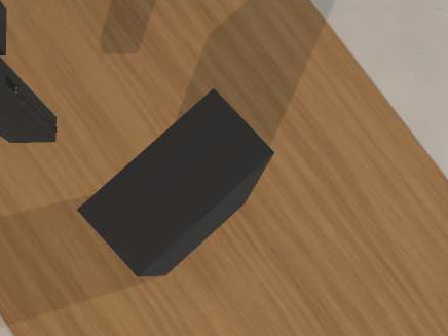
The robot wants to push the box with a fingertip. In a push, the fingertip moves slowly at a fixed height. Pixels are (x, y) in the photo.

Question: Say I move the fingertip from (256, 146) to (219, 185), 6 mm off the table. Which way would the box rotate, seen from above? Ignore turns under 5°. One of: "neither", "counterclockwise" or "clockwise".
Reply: neither
